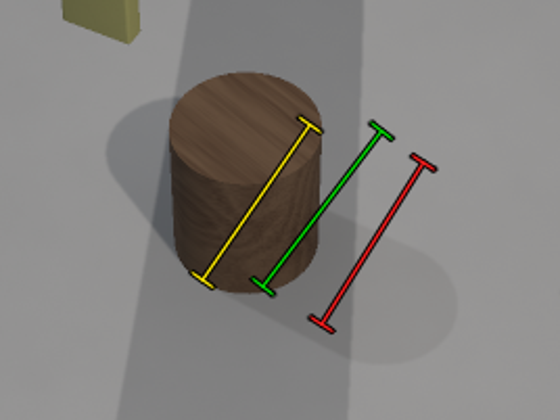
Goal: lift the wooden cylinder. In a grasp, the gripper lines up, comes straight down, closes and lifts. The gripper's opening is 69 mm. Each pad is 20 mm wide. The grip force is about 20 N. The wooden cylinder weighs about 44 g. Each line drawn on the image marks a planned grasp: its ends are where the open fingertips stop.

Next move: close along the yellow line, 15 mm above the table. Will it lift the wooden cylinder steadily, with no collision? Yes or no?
Yes
